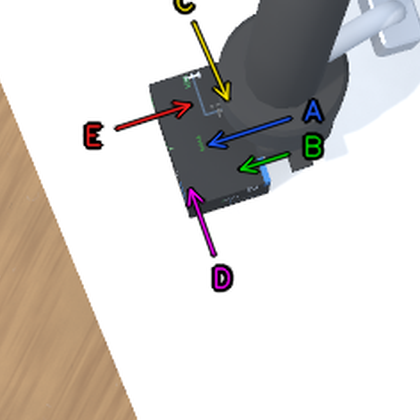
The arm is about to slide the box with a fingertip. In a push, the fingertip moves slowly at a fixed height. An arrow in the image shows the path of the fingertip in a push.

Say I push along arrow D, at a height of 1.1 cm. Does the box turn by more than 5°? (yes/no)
yes
